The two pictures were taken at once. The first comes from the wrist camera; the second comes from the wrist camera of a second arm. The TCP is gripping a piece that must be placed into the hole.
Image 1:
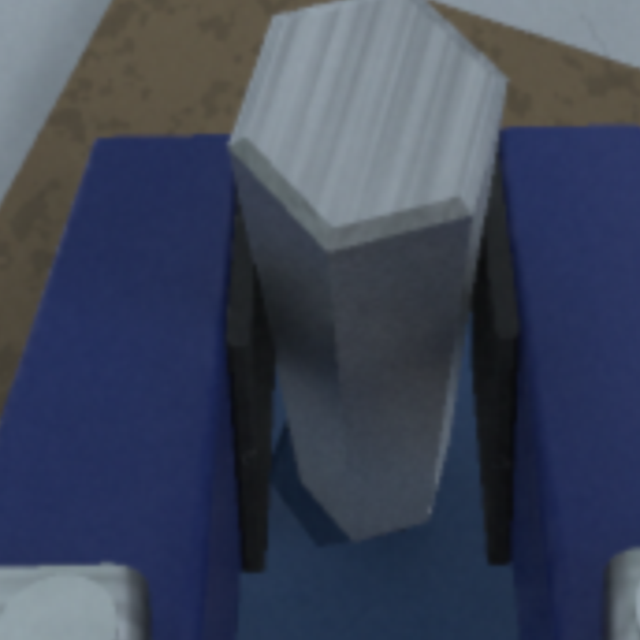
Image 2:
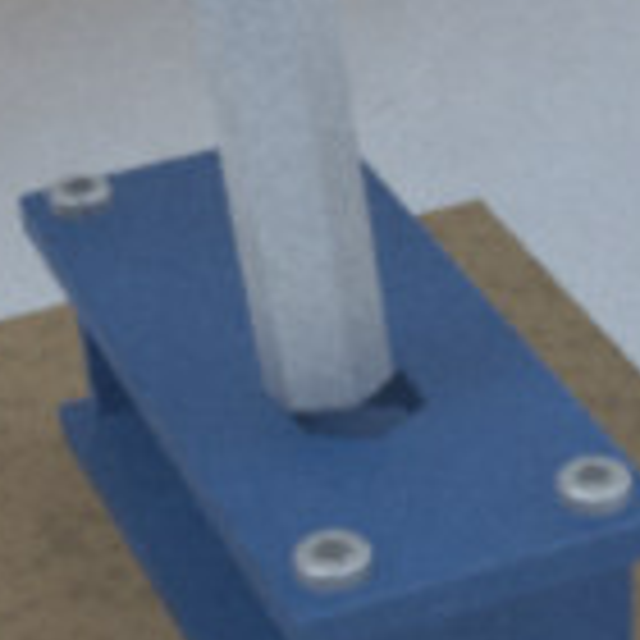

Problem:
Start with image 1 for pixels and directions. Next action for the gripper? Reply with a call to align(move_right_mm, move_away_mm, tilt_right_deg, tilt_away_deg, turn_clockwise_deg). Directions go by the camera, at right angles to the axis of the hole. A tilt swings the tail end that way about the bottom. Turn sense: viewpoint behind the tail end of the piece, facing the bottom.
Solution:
align(-2.0, 0.9, 0, 6, 5)
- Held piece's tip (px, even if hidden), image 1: (375, 463)
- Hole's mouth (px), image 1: (350, 459)
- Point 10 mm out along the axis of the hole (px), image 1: (348, 419)
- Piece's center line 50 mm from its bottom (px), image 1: (372, 292)
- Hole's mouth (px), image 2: (354, 401)
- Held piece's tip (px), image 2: (329, 387)
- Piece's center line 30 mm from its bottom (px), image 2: (273, 61)
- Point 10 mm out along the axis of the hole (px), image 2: (345, 304)
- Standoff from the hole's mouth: 0.0021 m
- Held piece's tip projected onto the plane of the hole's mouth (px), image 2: (331, 407)
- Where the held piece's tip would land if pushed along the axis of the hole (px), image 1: (375, 470)
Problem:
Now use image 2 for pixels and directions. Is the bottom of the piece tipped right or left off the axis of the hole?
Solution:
Right
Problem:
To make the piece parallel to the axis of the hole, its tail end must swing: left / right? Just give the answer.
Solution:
Right
